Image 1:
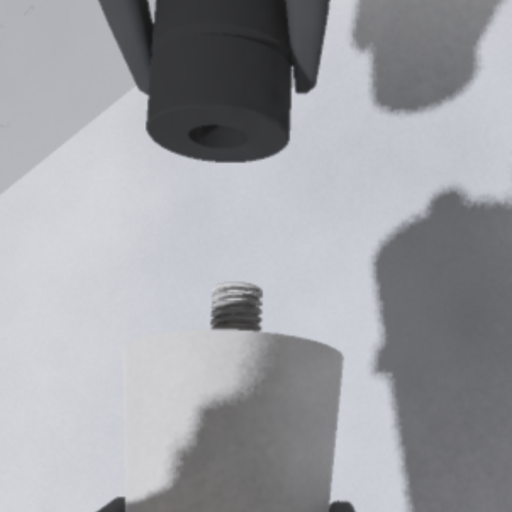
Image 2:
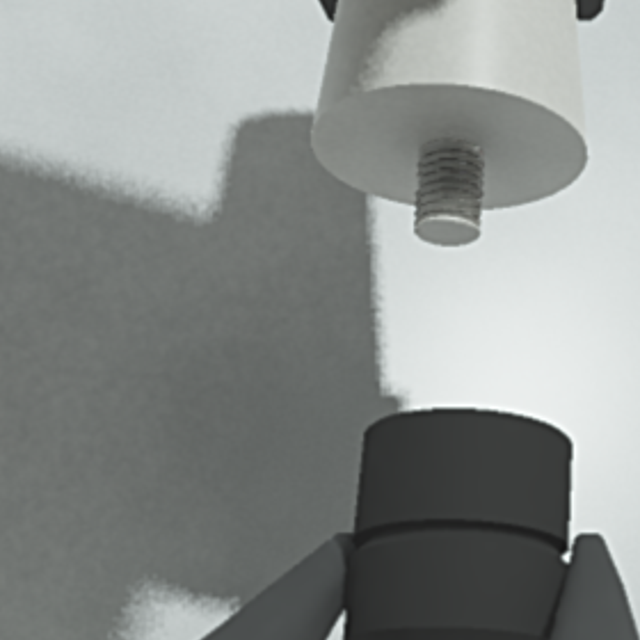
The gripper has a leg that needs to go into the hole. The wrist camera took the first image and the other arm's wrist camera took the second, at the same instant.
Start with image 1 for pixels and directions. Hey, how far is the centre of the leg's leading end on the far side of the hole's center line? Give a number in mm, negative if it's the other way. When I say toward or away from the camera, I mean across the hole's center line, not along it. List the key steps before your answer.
Image 1: tip at (237, 289), hole at (218, 137)
Image 2: tip at (447, 234), hole at (469, 439)
Let g be the gap along the axis, d the offset away from image 1's camera, and s the offset to the right in image 1
s ≈ 4.2 mm
In image 1 it looks 22.6 mm out along the axis: 0.92 g + 0.39 d - 0.01 s = 22.6
In image 2 it looks 23.6 mm out along the axis: 0.95 g - 0.28 d - 0.11 s = 23.6
Solving: g = 25.0 mm, d = -1.0 mm
So: -1.0
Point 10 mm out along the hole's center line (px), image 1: (214, 196)
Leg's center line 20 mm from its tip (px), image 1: (232, 419)
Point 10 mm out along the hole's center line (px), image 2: (476, 354)
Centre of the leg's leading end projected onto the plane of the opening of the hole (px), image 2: (429, 439)
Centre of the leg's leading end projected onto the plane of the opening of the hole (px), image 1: (245, 136)
